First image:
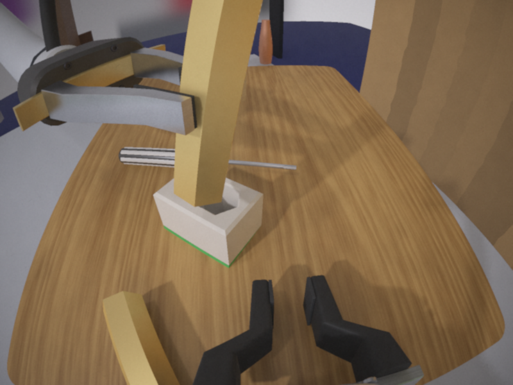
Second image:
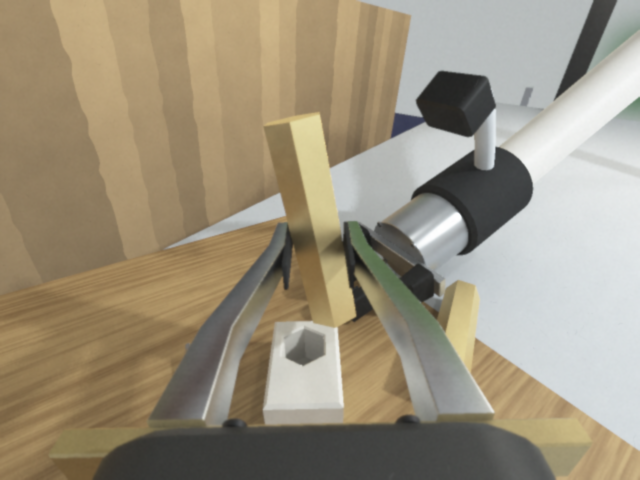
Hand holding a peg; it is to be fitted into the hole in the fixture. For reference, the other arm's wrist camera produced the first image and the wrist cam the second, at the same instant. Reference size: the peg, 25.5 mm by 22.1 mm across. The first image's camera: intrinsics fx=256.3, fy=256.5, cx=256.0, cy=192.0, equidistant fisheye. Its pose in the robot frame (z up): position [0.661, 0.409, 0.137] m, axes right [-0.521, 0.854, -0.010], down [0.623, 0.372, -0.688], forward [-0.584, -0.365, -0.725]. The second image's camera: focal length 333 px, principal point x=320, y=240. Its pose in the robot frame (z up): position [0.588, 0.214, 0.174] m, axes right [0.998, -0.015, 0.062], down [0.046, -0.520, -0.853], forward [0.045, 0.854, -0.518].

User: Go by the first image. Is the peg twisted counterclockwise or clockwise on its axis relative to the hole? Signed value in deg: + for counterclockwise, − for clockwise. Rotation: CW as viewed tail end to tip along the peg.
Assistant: 0
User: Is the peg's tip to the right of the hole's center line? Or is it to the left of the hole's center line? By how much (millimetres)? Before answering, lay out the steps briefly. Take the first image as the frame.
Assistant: Tip at x=199, y=189, hole at x=218, y=196
Gap along the axis ≈ 20.1 mm
Pushed straight in, it lands at x=204, y=218
Its miss has a component of 16.4 px left
Scale that way ≈ 1.83 px/mm
Offset = 16.4 / 1.83 = 9.0 mm
Answer: Left, 9.0 mm
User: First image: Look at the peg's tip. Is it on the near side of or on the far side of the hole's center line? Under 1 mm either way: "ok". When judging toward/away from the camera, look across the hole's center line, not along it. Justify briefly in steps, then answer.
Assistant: The first image: tip at x=199, y=189, hole at x=218, y=196
The second image: tip at x=334, y=311, hole at x=303, y=344
Let g be the gap along the axis, d the offset away from the first image's camera, and s the offset to the right in the first image
s ≈ -9.0 mm
In the first image it looks 4.3 mm out along the axis: 0.73 g + 0.69 d + 0.03 s = 4.3
In the second image it looks 15.2 mm out along the axis: 0.66 g - 0.48 d + 0.58 s = 15.2
Solving: g = 20.2 mm, d = -14.8 mm
Answer: Near side
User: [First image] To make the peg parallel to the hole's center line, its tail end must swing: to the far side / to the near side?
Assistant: Near side
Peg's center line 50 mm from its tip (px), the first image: x=213, y=83
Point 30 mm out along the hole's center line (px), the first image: x=214, y=152
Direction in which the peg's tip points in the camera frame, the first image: [-0.21, 0.78, 0.59]
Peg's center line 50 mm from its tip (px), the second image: x=315, y=225
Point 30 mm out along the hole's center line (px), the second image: x=300, y=303
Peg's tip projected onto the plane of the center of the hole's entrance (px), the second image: x=333, y=338
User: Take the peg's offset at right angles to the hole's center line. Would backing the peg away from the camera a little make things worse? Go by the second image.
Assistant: Yes
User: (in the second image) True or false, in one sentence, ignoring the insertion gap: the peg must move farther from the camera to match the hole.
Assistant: False, it must not move farther from the camera.
